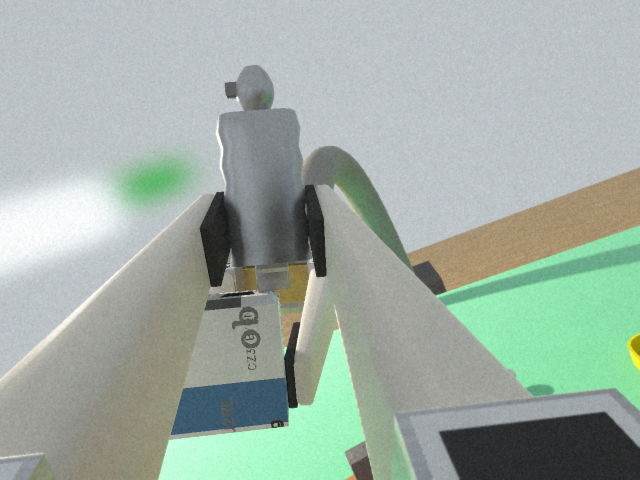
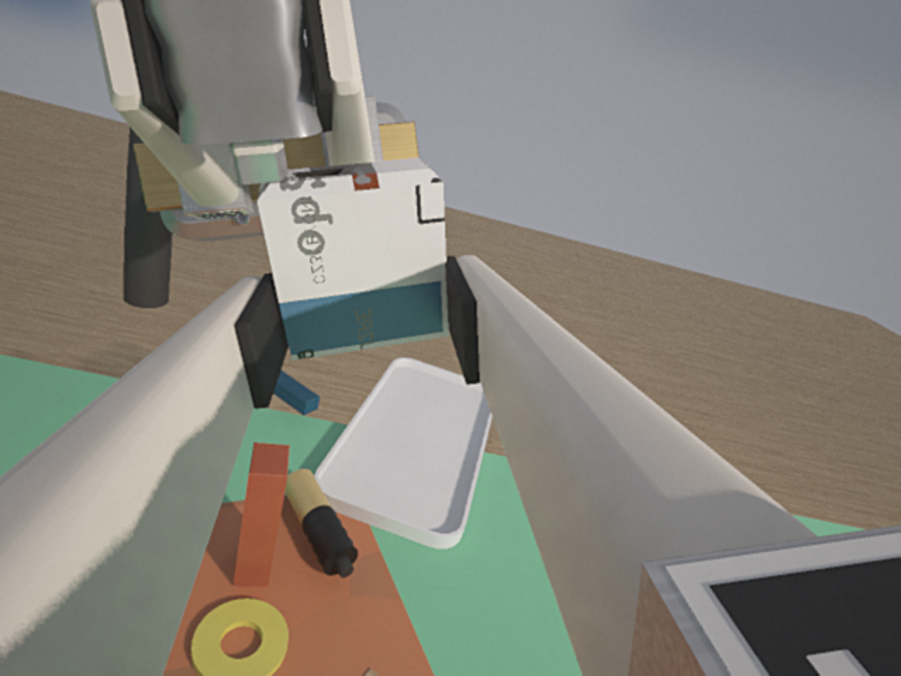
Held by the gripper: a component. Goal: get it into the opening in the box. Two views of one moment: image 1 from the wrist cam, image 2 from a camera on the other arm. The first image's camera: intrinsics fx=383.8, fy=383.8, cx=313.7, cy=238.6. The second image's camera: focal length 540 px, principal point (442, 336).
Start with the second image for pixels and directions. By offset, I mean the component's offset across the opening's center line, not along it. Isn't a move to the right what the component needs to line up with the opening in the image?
Yes
